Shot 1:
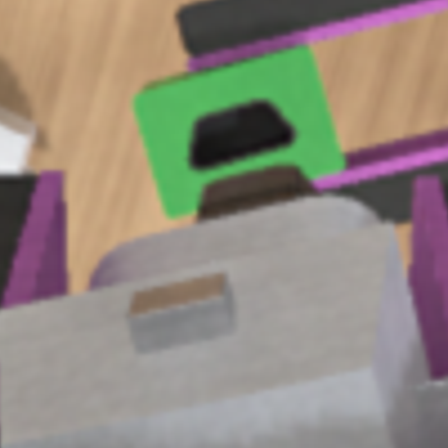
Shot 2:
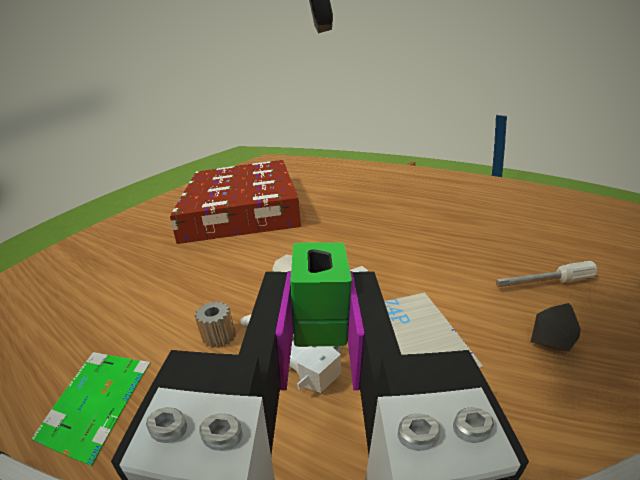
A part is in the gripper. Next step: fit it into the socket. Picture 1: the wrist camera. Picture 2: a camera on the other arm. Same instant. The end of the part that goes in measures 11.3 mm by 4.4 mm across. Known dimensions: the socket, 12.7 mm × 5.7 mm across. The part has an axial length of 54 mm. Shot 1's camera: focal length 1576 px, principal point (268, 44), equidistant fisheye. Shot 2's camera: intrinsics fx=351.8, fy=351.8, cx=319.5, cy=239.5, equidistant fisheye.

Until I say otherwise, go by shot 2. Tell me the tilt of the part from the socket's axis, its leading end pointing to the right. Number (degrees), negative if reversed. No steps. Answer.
11
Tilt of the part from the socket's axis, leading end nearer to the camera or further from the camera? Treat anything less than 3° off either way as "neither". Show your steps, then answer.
If it were straight, the part would be seen about 98° from end-on
It's seen about 103° from end-on
Its rear end leans 103 - 98 = 5° further from the camera, so its leading end points nearer to the camera
Final answer: nearer
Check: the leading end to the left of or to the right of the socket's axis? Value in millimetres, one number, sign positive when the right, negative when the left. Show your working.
Leading end at (325, 28), socket at (319, 260)
Gap along the axis ≈ 61.8 mm
Pushed straight in, it lands at (323, 264)
Its miss has a component of 3.5 px to the right
Scale that way ≈ 3.54 px/mm
Offset = 3.5 / 3.54 = 1.0 mm
Final answer: 1.0
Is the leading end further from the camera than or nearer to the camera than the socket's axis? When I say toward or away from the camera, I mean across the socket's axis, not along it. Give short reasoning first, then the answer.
Leading end at (325, 28), socket at (319, 260)
Gap along the axis ≈ 61.8 mm
Pushed straight in, it lands at (323, 264)
Its miss has a component of 3.6 px nearer to the camera
Scale that way ≈ 1.75 px/mm
Offset = 3.6 / 1.75 = 2.1 mm
Final answer: nearer
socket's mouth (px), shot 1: (238, 133)
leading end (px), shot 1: (256, 188)
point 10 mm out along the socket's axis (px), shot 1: (237, 141)
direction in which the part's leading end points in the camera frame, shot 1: [0.02, -0.24, 0.97]
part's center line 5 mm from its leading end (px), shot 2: (321, 9)
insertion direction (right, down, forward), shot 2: [0.00, 0.90, 0.44]
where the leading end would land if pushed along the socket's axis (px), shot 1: (252, 121)
